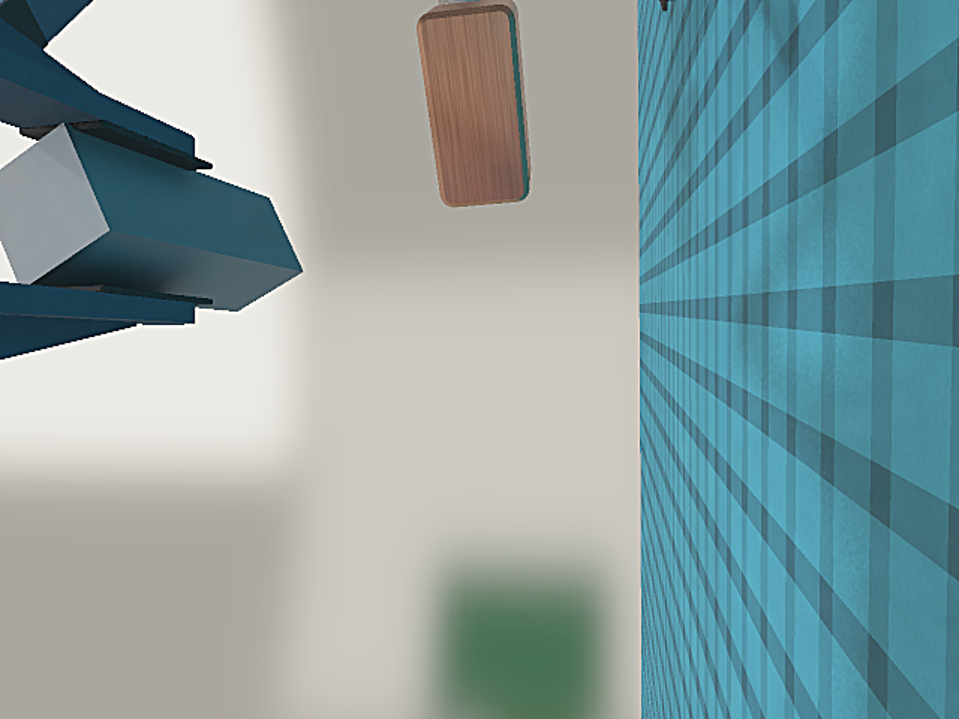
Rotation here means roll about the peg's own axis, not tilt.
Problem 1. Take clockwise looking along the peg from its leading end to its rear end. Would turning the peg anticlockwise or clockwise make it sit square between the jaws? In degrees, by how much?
27.0 degrees anticlockwise
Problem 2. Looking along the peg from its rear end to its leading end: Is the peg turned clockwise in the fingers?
No
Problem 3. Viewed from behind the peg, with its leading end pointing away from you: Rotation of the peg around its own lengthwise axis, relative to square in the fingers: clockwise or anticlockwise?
Anticlockwise
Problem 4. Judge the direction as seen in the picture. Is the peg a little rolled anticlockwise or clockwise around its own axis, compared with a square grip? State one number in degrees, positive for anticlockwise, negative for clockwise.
27.0
